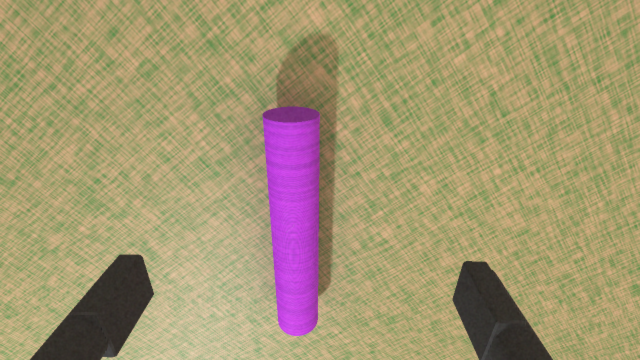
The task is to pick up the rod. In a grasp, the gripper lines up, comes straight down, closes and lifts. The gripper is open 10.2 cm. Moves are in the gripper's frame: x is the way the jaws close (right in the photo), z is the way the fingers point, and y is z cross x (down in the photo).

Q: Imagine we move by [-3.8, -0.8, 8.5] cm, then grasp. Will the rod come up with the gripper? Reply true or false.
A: true

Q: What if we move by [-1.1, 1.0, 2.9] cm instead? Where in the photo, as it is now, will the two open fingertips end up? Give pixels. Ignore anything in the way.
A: [161, 243] and [400, 247]

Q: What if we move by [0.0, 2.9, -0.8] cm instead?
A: [156, 353] and [447, 358]
